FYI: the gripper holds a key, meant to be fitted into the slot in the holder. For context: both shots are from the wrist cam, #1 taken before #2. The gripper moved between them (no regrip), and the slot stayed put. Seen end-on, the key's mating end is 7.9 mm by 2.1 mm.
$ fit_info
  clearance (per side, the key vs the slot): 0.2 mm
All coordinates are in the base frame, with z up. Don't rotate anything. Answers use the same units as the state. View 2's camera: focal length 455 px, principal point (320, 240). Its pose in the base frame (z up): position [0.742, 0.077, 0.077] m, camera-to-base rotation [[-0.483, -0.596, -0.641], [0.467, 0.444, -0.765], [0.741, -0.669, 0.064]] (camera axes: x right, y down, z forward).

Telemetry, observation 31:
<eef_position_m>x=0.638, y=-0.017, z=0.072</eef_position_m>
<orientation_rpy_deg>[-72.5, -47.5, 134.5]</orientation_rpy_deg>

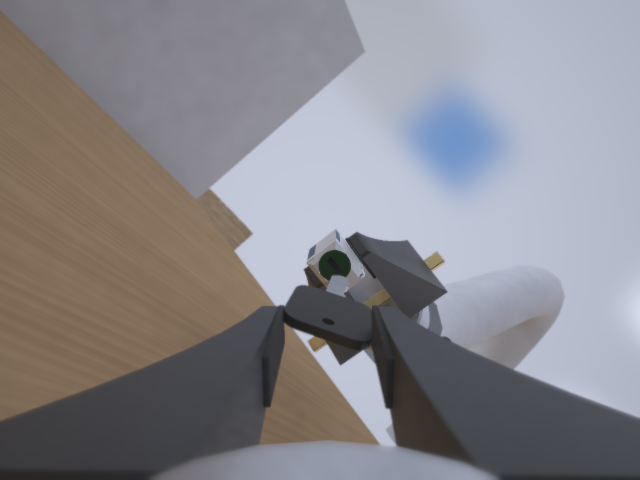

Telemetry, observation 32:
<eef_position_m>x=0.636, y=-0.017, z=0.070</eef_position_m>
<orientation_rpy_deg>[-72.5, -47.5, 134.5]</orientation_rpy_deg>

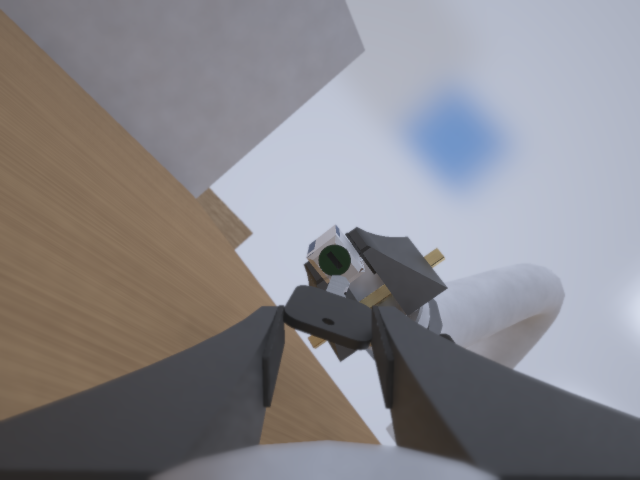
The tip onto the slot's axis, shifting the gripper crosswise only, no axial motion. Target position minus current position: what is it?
x=0.003, y=-0.002, z=0.000

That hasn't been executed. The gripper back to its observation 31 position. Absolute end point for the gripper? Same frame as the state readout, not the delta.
x=0.638, y=-0.017, z=0.072

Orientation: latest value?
[-72.5, -47.5, 134.5]
